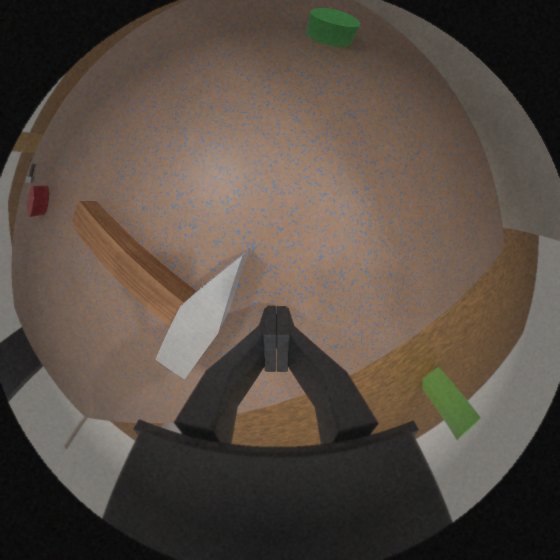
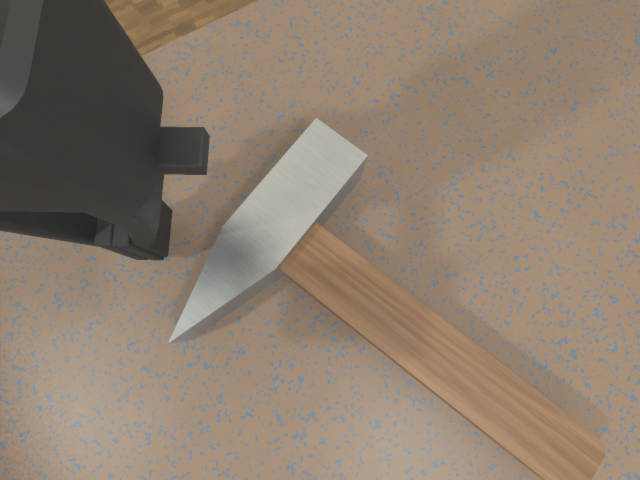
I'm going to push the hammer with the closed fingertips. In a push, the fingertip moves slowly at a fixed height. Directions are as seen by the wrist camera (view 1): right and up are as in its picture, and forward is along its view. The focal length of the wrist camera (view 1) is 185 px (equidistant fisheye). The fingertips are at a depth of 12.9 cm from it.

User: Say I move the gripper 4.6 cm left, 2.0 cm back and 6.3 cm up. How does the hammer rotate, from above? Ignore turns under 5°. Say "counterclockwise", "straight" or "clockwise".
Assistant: counterclockwise
